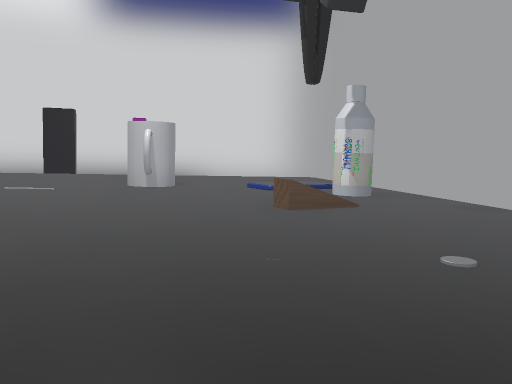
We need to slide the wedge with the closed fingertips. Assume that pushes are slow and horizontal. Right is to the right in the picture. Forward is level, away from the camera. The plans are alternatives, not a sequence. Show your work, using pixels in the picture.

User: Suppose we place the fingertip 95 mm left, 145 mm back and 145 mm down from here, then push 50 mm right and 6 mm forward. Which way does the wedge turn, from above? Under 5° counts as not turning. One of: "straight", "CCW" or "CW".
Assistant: Center of mass: (307, 197)
Path: (237, 196) to (282, 197)
Looking along the push, its line passes 1 mm left of the center of mass.
That leaves almost no lever to turn it.
Answer: straight

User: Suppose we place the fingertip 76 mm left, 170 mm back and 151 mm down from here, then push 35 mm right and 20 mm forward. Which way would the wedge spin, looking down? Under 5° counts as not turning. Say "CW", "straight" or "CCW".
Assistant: Center of mass: (307, 197)
Path: (254, 205) to (287, 204)
The line of the push goes through the center of mass.
That leaves almost no lever to turn it.
Answer: straight

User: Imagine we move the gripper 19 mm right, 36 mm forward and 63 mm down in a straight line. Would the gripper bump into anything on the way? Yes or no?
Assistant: Path of the gripper's tip: (312, 83) to (321, 131)
Height above the table: 156 mm to 93 mm
Nothing is in the way.
Answer: No

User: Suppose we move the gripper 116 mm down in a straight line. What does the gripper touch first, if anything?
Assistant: Path of the gripper's tip: (312, 83) to (309, 168)
Height above the table: 156 mm to 39 mm
Nothing is in the way.
Answer: Nothing
